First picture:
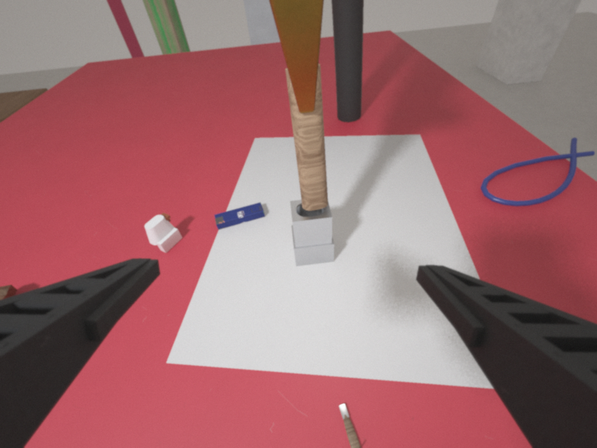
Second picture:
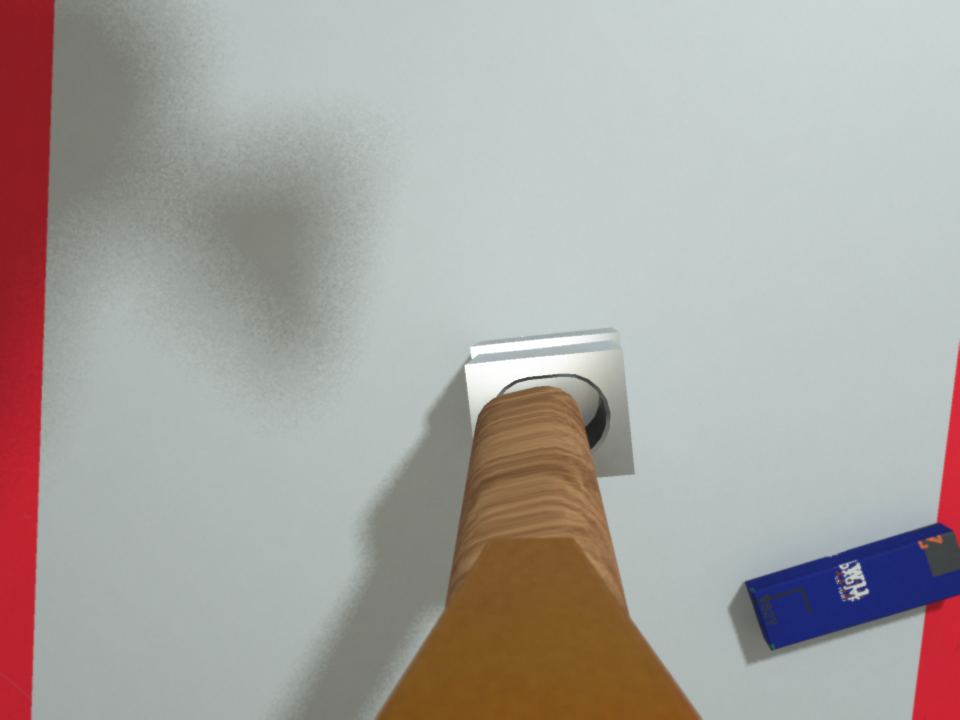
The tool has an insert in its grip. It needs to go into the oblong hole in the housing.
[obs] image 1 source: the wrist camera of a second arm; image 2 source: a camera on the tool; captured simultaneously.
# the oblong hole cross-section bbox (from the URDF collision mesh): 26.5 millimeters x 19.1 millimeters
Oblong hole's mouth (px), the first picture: (310, 208)
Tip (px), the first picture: (315, 204)
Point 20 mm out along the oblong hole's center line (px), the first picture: (309, 192)
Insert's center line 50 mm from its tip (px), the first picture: (310, 154)
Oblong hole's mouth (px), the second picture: (549, 419)
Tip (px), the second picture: (528, 425)
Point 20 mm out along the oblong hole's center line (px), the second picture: (548, 433)
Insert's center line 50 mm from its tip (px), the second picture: (531, 514)
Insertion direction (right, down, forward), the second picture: [0.09, -0.08, 0.99]
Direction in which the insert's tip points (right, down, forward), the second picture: [0.05, -0.23, 0.97]
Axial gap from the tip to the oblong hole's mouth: 4.3 mm
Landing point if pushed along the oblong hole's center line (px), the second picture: (529, 423)
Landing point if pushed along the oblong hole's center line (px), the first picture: (315, 207)
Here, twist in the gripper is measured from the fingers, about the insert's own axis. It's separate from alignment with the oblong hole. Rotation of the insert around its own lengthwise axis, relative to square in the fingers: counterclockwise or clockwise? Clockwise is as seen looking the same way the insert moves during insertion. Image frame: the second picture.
Counterclockwise
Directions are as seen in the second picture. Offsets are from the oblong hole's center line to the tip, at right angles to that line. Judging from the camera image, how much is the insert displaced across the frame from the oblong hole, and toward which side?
4.7 mm toward the left
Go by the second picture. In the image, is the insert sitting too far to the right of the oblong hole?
No
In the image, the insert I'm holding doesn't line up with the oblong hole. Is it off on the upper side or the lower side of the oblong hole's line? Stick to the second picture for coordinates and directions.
lower
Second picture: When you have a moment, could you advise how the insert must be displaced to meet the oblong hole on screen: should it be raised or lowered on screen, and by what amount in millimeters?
Raised, 0.9 mm
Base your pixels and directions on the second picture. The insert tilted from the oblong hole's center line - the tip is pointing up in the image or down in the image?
Up
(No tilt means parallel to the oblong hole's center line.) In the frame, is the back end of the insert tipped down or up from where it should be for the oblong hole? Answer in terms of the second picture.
down
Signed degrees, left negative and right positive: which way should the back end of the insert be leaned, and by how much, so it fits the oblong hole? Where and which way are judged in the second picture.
-2°
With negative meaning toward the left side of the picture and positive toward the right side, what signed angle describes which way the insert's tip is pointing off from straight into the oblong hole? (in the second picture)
-2°
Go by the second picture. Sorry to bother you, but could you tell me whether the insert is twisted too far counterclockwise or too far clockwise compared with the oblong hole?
Counterclockwise
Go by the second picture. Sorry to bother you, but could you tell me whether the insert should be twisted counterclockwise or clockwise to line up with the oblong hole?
Clockwise
